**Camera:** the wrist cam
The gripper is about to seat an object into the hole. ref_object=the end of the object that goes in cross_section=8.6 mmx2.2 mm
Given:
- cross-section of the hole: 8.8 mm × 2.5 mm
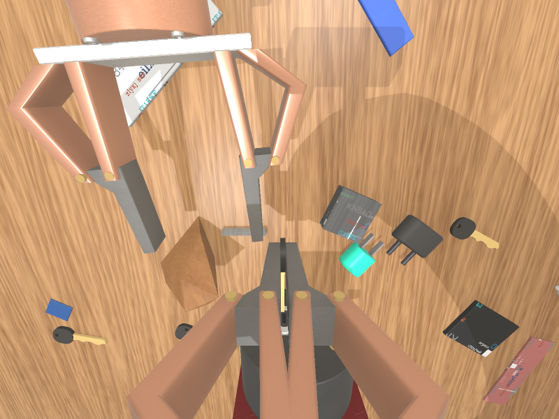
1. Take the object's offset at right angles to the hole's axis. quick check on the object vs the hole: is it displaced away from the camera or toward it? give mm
away from the camera, 4.6 mm
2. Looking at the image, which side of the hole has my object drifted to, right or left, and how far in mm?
Left, 1.1 mm
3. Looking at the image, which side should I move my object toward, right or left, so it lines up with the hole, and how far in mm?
Right, 1.1 mm
